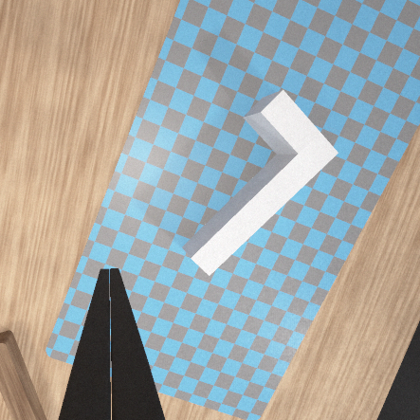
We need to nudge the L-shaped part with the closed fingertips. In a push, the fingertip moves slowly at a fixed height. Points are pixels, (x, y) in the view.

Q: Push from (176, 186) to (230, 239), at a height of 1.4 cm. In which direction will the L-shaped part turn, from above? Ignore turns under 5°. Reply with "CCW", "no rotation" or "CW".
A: CCW
